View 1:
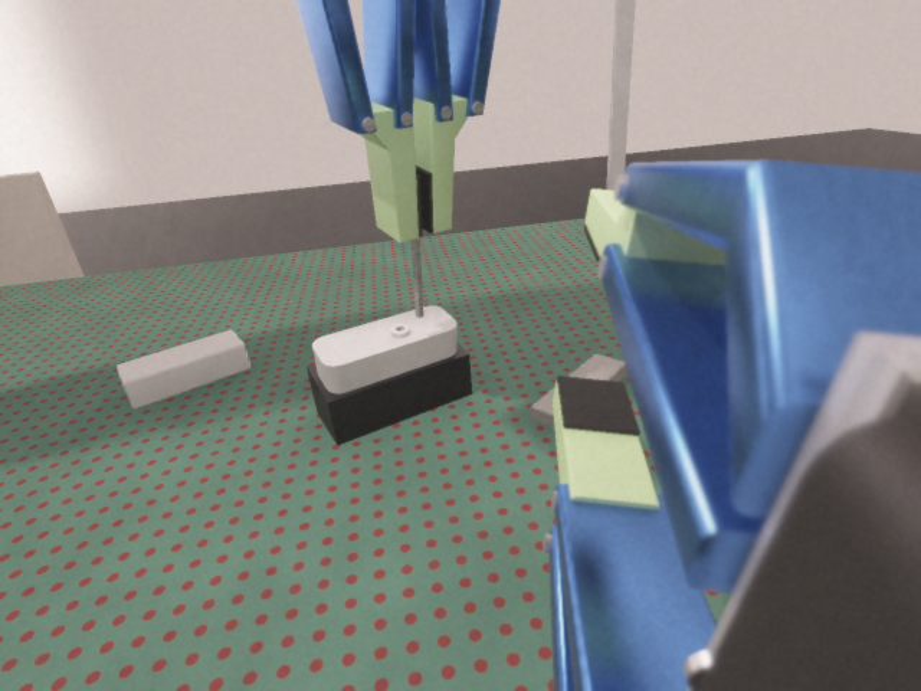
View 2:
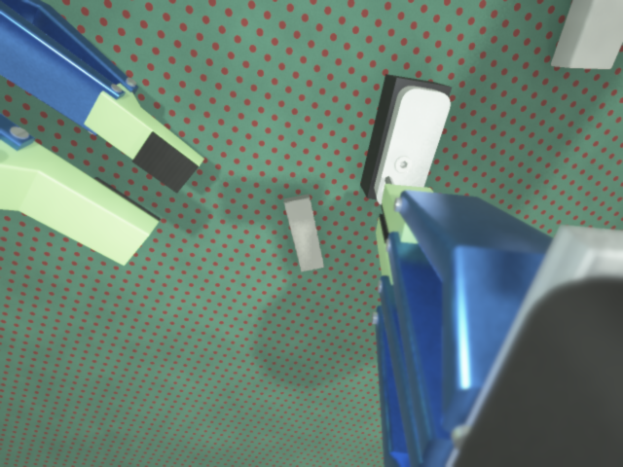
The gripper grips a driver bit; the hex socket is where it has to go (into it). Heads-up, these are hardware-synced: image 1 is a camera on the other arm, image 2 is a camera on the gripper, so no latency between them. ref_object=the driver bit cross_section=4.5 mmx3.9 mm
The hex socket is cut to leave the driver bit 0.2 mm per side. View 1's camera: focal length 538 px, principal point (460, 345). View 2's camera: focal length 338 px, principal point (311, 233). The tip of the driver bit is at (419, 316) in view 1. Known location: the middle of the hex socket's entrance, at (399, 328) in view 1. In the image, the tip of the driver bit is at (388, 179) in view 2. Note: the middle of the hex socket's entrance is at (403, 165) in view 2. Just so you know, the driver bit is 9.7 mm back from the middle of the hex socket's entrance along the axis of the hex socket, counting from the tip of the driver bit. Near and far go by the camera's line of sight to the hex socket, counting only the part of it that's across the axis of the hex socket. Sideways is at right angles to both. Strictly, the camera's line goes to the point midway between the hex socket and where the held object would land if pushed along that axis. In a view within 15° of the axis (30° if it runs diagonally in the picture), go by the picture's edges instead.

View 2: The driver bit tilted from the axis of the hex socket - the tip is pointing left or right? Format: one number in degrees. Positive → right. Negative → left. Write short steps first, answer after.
Tip at (388, 179)
10 mm back along its center line: (390, 185)
If it were straight, that would be at (390, 185)
The difference has a component of 0.0 px right
At about 1.84 px/mm, that's 0.0 / 1.84 = 0.0 mm
Its back end leans asin(0.0 / 10) = 0° that way
Answer: 0
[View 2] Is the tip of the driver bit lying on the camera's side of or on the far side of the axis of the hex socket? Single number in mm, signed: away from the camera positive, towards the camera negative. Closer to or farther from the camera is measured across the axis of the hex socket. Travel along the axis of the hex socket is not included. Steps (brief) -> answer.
View 2: tip at (388, 179), hex socket at (403, 165)
View 1: tip at (419, 316), hex socket at (399, 328)
Let g be the gap along the axis, d the offset away from view 2's camera, and s the offset to the right in view 2
s ≈ -11.4 mm
In view 2 it looks 2.7 mm out along the axis: 0.35 g + 0.94 d + 0.07 s = 2.7
In view 1 it looks 5.2 mm out along the axis: 0.84 g + 0.47 d + 0.27 s = 5.2
Solving: g = 9.8 mm, d = 0.1 mm
Answer: 0.1
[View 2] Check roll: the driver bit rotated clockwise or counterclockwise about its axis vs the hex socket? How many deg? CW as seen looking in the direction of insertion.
Hard to tell from this view: somewhere between 12° clockwise and 22° counterclockwise. A closer look or another angle would help.
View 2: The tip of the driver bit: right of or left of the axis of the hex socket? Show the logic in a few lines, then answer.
Tip at (388, 179), hex socket at (403, 165)
Gap along the axis ≈ 9.7 mm
Pushed straight in, it lands at (386, 173)
Its miss has a component of 19.6 px left
Scale that way ≈ 1.72 px/mm
Offset = 19.6 / 1.72 = 11.4 mm
Answer: Left
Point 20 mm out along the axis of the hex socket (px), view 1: (397, 293)
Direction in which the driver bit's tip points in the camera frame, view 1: [0.00, 0.82, 0.57]
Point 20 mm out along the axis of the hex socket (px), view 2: (409, 175)
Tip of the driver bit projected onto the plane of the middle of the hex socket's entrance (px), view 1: (420, 332)
